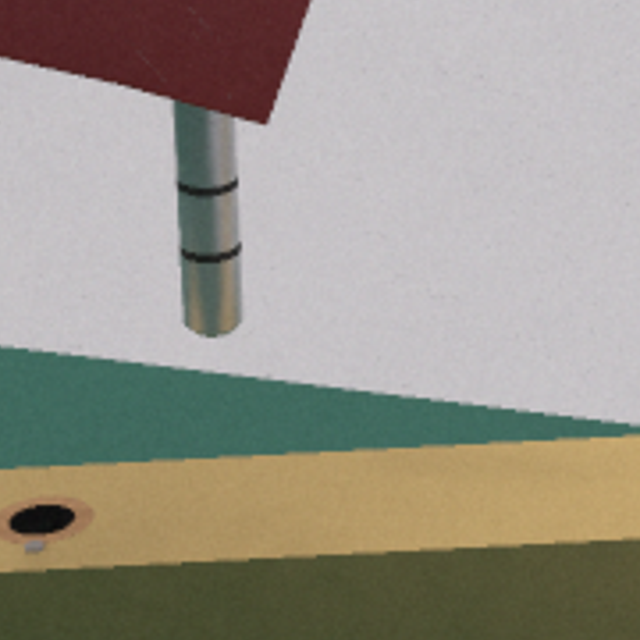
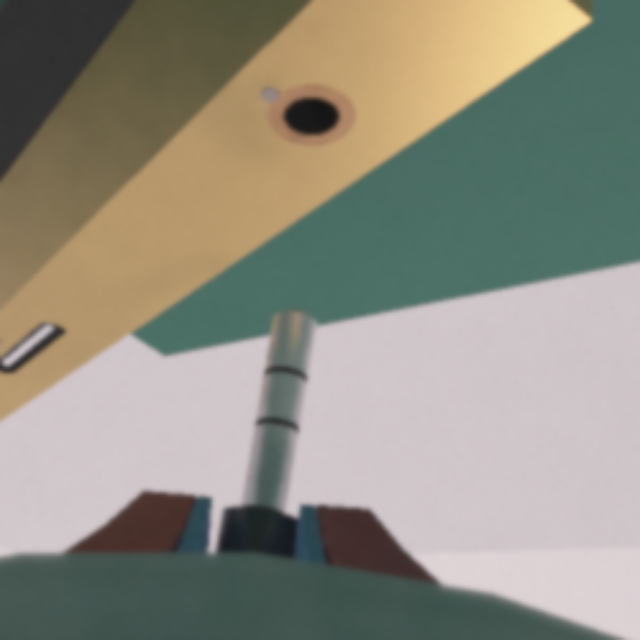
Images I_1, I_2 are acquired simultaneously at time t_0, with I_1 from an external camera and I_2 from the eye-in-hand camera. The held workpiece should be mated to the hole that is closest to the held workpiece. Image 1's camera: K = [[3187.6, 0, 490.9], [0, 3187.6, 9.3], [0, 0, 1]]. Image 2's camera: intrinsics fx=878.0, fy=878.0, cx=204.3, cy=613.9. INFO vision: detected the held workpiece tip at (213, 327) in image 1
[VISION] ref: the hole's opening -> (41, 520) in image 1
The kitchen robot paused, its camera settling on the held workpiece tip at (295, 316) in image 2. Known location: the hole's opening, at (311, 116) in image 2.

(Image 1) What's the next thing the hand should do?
Tilt the held workpiece's rear end 2.0 degrees to the left and 3.9 degrees away from the viewer, pivoting on its tip. Shift the held workpiece 19.4 mm to the left and 10.9 mm toward the viewer. Then push it straight in.
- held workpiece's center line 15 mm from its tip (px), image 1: (208, 197)
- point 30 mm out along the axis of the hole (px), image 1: (13, 247)
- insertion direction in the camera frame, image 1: [0.05, 0.95, 0.31]
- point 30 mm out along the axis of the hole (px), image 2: (290, 353)
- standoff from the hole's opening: 14.5 mm
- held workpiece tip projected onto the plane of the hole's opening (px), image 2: (304, 221)
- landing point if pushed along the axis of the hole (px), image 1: (224, 453)
